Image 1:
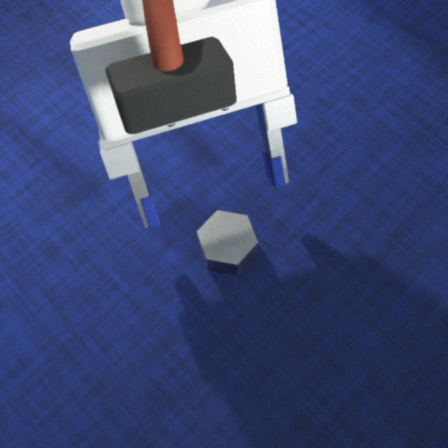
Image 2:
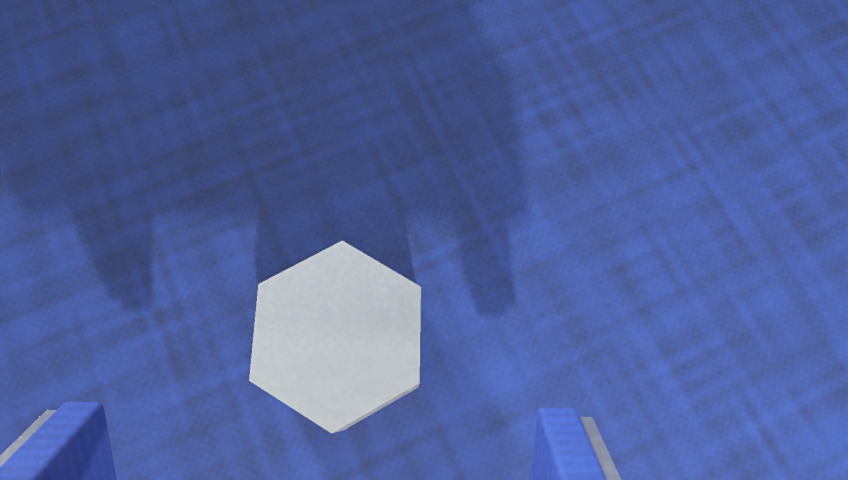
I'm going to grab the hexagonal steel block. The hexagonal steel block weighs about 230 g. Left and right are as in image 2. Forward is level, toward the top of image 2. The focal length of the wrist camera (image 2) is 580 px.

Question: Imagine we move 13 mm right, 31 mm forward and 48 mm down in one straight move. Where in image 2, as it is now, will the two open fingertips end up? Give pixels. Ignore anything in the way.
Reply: (255, 321) and (538, 325)

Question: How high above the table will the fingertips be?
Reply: -12 mm

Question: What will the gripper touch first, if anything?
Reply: The table

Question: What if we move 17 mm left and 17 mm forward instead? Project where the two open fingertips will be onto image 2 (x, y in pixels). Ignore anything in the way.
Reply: (41, 356) and (446, 361)

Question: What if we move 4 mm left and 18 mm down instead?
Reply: (134, 441) and (498, 445)

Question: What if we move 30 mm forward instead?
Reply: (133, 294) and (525, 300)
